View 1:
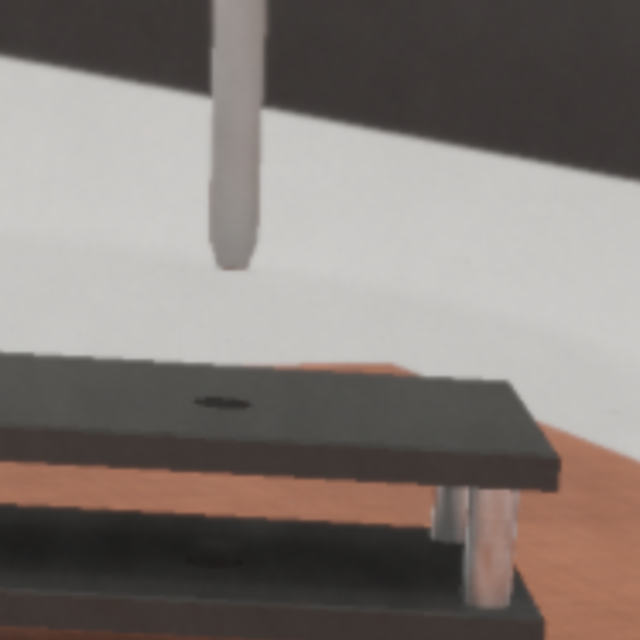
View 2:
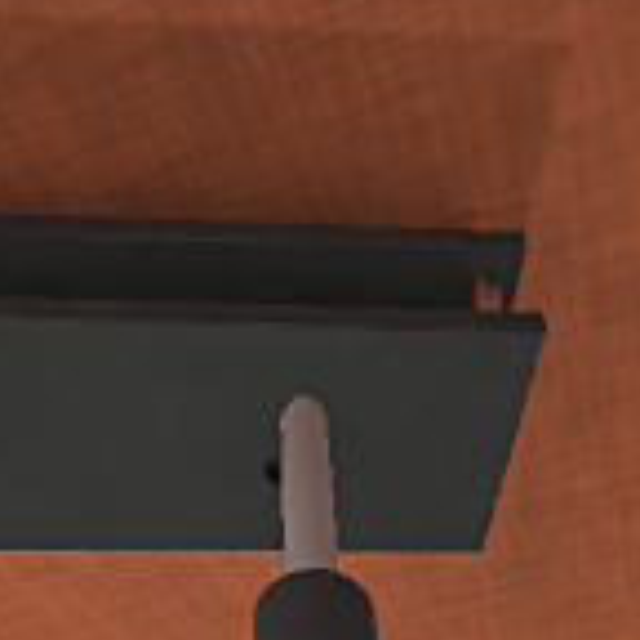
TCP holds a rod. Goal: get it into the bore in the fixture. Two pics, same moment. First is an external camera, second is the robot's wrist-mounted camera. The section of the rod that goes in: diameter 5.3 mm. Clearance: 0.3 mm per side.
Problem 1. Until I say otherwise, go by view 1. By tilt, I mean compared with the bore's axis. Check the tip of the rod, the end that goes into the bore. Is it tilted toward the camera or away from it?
Toward the camera
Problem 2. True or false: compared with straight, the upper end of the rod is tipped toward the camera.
False
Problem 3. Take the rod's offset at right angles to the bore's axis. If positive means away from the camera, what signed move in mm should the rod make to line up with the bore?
-20 mm
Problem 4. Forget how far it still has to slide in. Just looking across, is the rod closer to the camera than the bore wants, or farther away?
farther away
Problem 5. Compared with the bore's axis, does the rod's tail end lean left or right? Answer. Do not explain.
left
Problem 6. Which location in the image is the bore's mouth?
(223, 403)
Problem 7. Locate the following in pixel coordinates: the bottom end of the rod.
(232, 268)
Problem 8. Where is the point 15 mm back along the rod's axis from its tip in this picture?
(236, 124)
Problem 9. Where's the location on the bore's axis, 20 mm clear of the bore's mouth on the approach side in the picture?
(236, 205)
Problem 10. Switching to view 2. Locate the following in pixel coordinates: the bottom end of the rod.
(302, 408)
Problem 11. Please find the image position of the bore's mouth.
(283, 469)
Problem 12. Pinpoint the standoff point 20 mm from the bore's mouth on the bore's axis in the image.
(288, 580)
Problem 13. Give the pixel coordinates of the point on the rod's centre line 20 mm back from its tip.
(308, 502)
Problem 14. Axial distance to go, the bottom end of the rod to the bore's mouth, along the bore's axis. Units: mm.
11 mm
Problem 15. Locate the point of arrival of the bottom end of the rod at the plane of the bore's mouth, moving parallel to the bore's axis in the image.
(299, 348)
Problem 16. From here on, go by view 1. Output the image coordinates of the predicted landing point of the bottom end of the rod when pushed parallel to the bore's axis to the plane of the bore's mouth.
(225, 369)
